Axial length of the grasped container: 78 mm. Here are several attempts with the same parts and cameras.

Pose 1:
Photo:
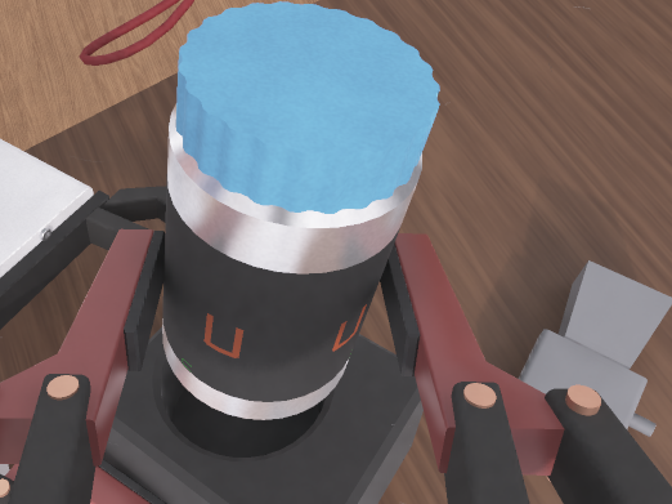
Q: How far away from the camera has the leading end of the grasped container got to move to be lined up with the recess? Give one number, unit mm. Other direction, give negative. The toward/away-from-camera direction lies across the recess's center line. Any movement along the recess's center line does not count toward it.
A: 8.5

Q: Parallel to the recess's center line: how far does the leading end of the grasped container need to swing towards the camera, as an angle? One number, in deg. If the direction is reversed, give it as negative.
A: 1

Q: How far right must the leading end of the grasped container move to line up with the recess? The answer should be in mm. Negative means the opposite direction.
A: -3.4

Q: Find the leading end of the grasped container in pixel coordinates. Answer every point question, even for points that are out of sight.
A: (256, 336)

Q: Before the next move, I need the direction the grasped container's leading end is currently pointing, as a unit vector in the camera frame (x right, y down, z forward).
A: [-0.12, 0.71, 0.69]

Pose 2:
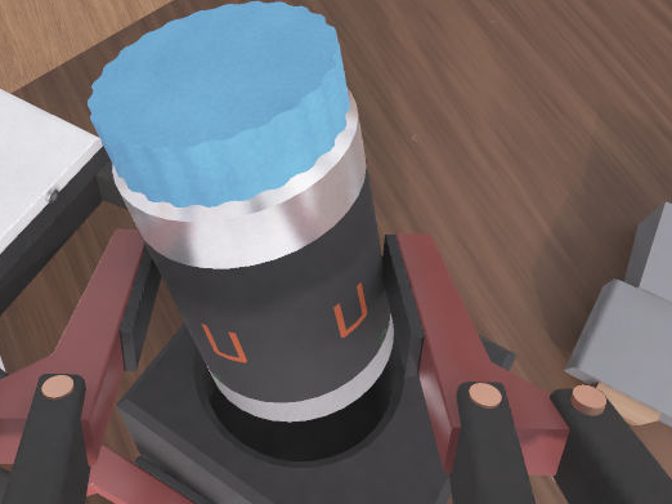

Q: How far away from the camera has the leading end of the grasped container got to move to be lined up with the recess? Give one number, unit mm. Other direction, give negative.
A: -2.6

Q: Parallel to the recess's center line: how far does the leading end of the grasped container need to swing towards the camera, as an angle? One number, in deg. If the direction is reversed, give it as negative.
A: -8

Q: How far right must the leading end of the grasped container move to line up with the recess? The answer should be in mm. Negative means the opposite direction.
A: 0.0

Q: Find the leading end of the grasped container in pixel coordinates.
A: (299, 339)

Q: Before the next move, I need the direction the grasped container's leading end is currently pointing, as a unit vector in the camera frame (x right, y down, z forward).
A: [0.23, 0.72, 0.65]

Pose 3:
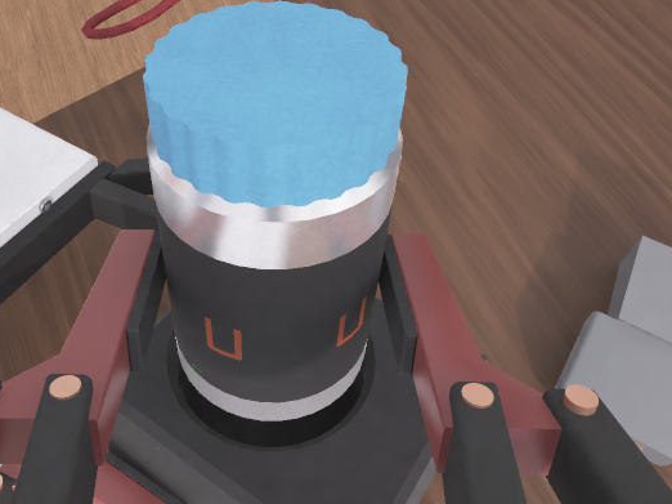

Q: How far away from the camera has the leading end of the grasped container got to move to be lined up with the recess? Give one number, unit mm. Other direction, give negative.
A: 0.0

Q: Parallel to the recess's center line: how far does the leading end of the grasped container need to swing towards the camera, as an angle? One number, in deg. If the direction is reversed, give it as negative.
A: 0

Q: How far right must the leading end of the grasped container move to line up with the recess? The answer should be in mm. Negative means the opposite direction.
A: 0.0

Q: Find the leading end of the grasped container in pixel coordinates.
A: (271, 338)

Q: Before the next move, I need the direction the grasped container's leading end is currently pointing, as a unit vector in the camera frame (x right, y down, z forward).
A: [0.00, 0.73, 0.69]

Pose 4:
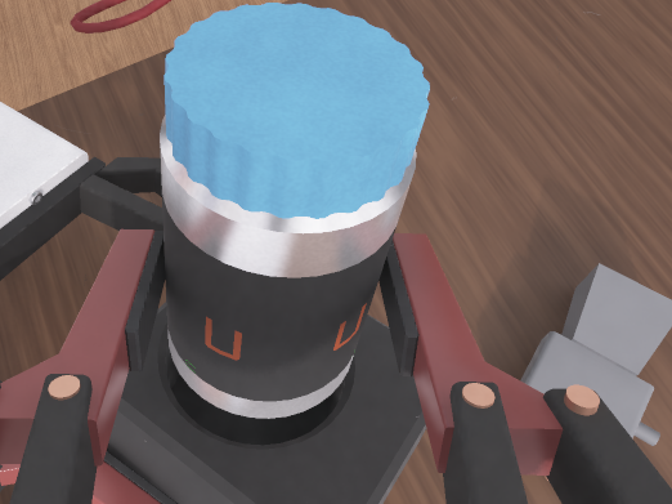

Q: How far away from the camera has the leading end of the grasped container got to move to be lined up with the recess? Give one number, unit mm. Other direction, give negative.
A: 3.3

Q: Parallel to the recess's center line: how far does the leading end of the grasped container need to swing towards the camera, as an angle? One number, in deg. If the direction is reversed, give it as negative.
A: 2

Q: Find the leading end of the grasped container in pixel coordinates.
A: (261, 334)

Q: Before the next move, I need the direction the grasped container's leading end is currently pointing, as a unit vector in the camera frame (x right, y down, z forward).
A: [-0.08, 0.70, 0.71]

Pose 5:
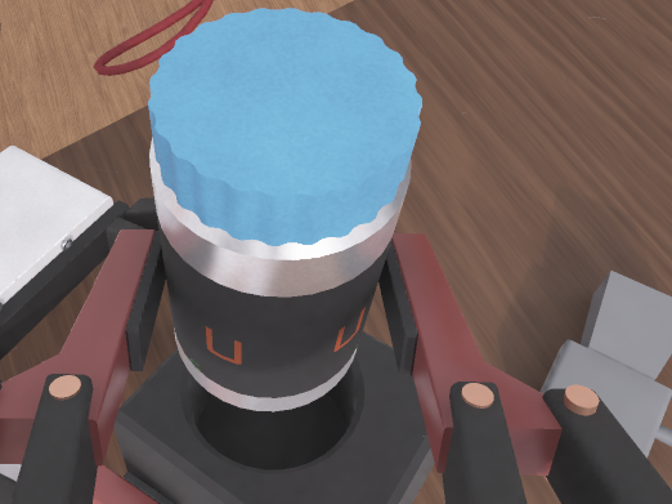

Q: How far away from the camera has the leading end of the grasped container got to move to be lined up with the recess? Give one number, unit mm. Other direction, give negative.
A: 2.4

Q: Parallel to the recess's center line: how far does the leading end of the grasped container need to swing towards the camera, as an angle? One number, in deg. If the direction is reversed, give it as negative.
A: 8

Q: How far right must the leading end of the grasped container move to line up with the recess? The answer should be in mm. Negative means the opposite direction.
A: 1.6

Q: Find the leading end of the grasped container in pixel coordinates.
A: (266, 324)

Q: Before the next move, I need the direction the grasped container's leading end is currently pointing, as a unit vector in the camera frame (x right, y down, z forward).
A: [-0.03, 0.63, 0.78]

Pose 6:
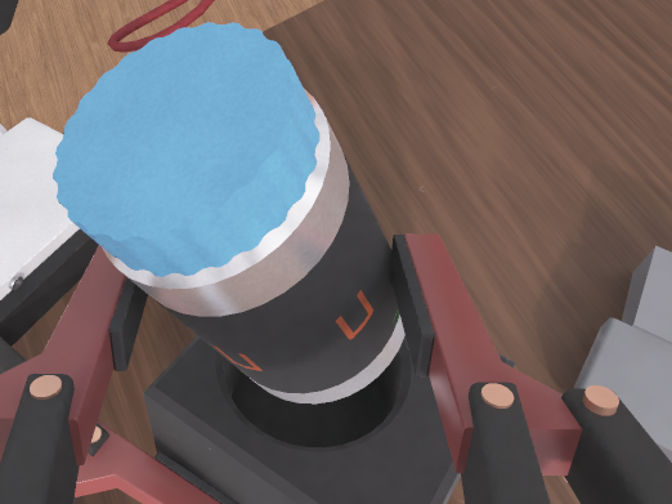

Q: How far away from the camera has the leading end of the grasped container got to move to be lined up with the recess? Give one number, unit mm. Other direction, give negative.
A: -0.4

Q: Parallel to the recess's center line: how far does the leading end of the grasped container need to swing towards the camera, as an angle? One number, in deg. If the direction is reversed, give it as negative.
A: 15

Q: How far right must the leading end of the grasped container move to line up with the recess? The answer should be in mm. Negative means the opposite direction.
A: -0.7

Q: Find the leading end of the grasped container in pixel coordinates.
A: (319, 314)

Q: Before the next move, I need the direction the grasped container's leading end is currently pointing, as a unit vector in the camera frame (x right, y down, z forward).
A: [0.38, 0.53, 0.76]

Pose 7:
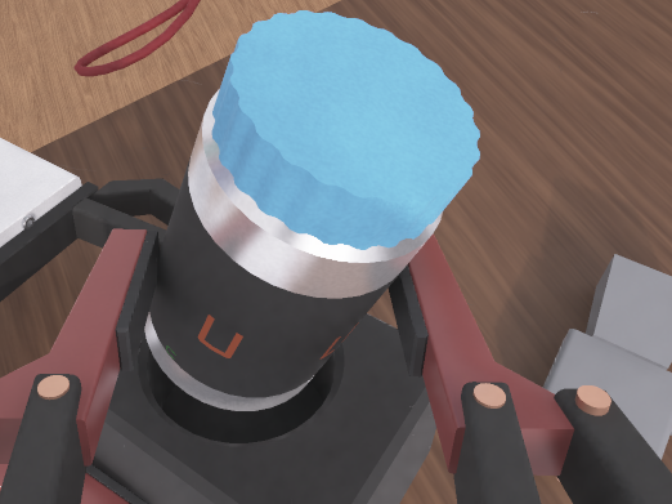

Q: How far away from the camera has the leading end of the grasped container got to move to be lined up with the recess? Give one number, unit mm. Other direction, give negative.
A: -1.8

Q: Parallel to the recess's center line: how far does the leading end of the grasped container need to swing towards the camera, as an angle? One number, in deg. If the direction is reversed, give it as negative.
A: 13

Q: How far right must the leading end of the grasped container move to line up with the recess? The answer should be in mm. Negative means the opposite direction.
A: 1.6

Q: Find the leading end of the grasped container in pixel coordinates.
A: (234, 324)

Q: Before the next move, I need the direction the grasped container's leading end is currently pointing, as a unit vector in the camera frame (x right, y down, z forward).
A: [-0.29, 0.61, 0.74]

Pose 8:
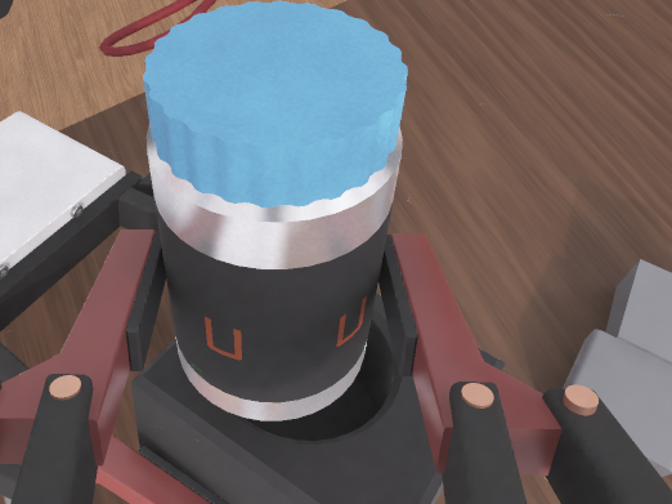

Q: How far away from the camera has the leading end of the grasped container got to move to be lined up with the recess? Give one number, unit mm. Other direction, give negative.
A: 6.9

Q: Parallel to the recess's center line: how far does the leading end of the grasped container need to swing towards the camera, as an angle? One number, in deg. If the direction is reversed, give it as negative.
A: 3

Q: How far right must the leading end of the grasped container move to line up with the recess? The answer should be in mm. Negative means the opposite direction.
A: 8.7

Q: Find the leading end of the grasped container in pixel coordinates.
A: (271, 338)

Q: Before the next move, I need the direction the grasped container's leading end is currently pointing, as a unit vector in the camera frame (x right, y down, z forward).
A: [0.00, 0.73, 0.69]
